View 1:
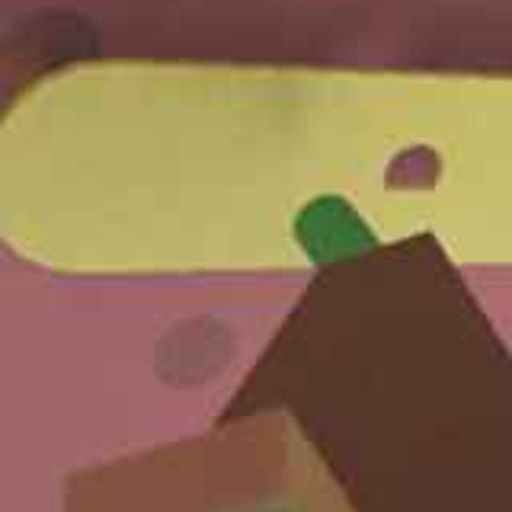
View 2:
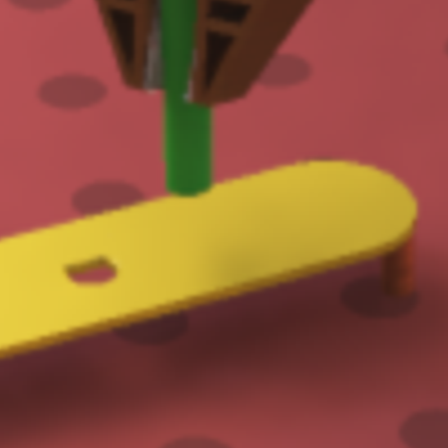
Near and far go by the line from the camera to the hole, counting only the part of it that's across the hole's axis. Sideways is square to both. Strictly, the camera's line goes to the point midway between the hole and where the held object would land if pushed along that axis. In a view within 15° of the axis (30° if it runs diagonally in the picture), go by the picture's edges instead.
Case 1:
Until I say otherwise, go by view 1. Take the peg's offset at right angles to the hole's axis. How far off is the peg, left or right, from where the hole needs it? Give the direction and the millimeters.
12 mm left
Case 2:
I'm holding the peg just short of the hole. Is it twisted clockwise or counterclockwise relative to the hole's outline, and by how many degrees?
Counterclockwise, 38 degrees.
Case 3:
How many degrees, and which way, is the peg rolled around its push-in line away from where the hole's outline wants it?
38° counterclockwise.
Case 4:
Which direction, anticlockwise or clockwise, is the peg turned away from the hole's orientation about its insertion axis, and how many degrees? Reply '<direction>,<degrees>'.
anticlockwise,38
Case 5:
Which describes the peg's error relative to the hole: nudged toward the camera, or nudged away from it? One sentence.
It's nudged toward the camera.
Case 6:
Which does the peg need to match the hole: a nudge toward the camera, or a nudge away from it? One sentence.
It needs a nudge away from the camera.
